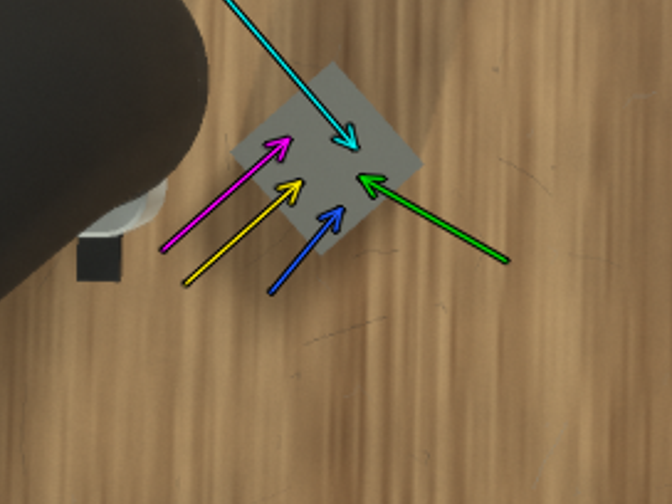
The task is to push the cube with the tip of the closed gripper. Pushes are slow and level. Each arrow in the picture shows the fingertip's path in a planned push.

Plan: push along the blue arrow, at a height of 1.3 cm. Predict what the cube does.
It slides, and turns counterclockwise by about 35° (seen from above).
